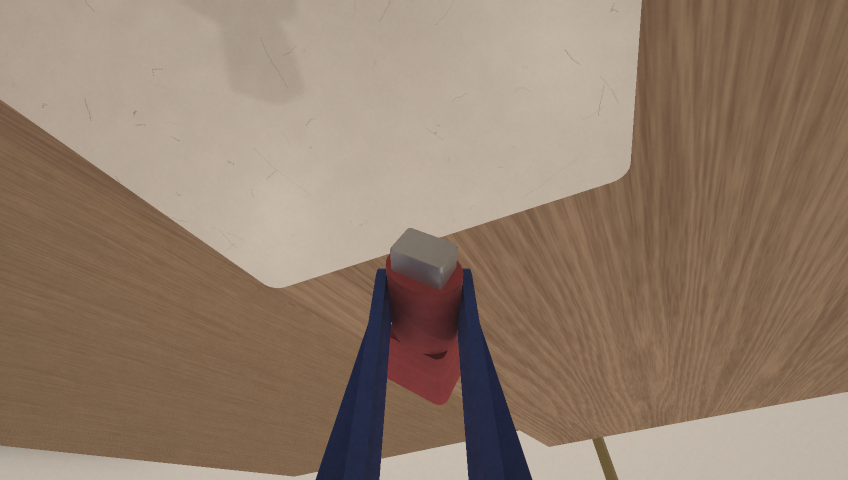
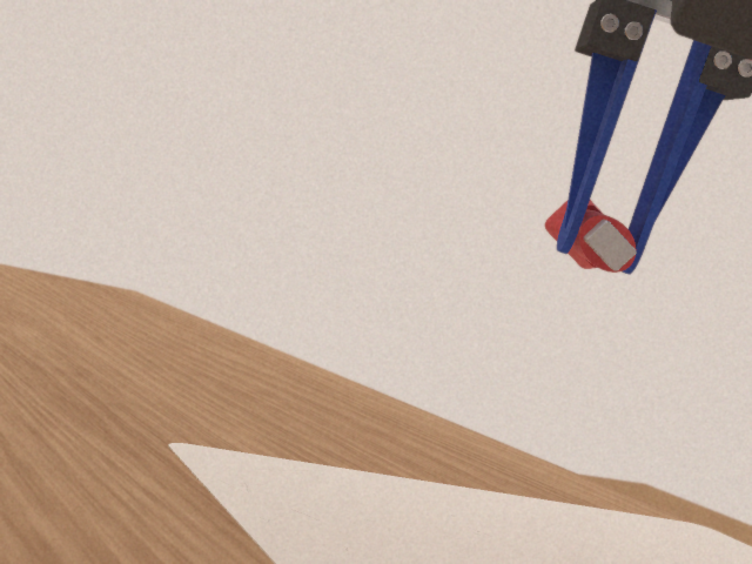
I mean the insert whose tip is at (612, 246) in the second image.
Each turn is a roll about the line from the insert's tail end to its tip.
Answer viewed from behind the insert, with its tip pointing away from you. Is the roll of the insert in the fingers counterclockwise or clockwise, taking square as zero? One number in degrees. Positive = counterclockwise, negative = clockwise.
28

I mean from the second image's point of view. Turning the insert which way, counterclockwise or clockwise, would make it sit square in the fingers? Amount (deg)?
28° counterclockwise

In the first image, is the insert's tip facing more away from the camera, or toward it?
toward
